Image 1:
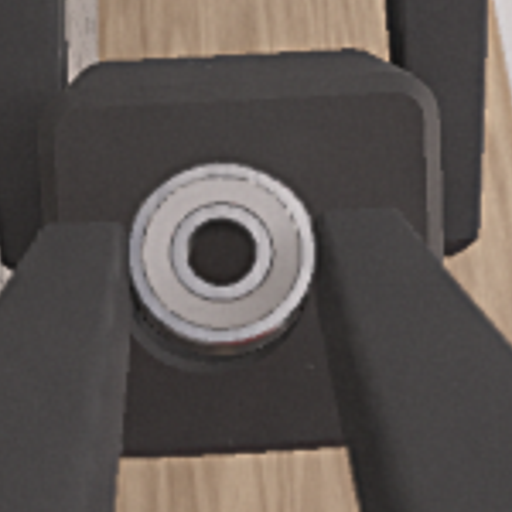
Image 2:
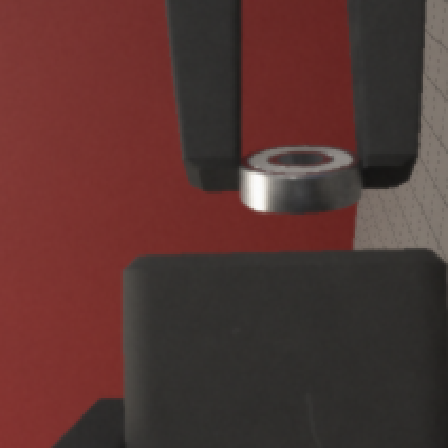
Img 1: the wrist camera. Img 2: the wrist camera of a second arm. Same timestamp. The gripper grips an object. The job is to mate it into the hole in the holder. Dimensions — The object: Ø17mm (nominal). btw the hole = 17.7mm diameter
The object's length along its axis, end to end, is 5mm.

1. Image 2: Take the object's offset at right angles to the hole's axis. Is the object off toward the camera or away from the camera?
toward the camera
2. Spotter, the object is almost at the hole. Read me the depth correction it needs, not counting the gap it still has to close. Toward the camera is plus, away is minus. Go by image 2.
-4 mm
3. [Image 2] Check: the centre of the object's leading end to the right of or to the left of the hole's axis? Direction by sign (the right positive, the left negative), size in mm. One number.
-1
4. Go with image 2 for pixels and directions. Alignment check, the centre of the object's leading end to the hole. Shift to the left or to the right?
Right
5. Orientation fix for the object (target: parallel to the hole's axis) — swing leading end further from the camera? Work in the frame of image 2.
No
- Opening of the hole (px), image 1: (211, 282)
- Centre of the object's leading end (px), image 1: (221, 266)
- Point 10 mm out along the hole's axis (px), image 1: (212, 308)
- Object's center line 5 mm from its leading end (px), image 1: (221, 252)
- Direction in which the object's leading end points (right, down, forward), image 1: [0.01, 0.48, 0.87]
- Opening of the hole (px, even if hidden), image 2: (309, 265)
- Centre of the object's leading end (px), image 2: (301, 194)
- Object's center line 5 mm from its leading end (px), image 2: (300, 160)
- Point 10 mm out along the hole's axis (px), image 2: (307, 196)
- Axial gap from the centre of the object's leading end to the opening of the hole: 10 mm
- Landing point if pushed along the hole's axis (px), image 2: (303, 262)
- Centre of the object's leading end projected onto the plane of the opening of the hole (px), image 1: (219, 243)
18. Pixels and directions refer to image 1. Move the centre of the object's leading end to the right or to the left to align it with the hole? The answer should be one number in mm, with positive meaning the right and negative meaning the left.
-1
